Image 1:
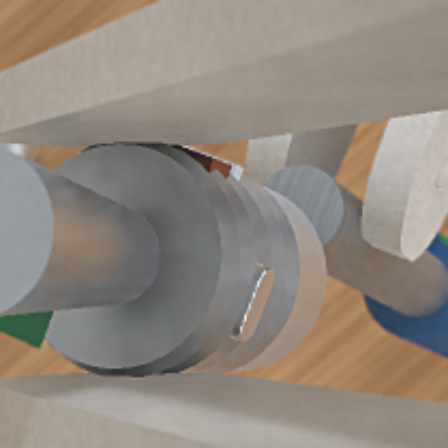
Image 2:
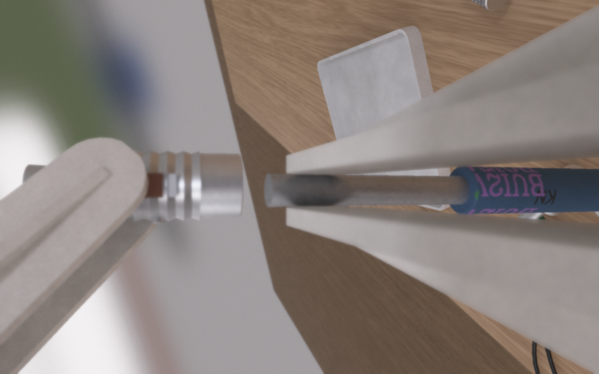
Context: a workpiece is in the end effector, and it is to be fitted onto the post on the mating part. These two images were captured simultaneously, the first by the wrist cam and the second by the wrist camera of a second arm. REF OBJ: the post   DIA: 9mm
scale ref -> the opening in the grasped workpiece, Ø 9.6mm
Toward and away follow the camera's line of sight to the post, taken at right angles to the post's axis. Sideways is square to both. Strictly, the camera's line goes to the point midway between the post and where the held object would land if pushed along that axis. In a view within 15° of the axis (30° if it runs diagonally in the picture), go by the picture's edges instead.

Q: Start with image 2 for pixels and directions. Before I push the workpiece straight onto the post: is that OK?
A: Not yet. Swing the workpiece's back end 4 degrees toward the camera, pivoting on its leading end. Shift the workpiece 1.3 mm down in the image and 8.7 mm toward the camera. Then slide it straight on.
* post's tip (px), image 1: [298, 209]
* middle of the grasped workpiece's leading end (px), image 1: [234, 277]
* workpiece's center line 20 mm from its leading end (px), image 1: [160, 263]
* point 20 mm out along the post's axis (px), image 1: [239, 171]
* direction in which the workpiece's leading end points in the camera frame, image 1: [0.43, 0.08, 0.90]
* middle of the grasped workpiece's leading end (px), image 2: [239, 185]
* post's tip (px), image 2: [268, 190]
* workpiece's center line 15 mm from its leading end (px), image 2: [185, 185]
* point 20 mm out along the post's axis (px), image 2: [193, 190]
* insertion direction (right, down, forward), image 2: [0.95, 0.00, 0.32]
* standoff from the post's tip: 6.3 mm
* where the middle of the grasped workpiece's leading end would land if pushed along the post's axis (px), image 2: [260, 185]
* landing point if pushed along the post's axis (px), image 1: [253, 284]
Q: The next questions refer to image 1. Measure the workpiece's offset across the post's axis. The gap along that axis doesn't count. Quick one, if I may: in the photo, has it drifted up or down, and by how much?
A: Down, 8.8 mm
